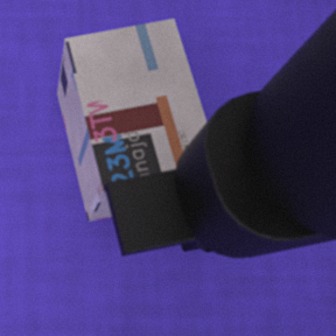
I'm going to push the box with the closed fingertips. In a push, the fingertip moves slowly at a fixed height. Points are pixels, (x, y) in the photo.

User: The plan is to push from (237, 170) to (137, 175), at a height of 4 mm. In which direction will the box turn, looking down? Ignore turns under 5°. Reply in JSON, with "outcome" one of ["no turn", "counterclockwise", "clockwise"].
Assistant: {"outcome": "clockwise"}

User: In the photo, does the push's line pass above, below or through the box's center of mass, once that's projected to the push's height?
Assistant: Below it

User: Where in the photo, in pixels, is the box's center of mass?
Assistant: (128, 126)

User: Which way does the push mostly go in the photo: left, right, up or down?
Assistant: left
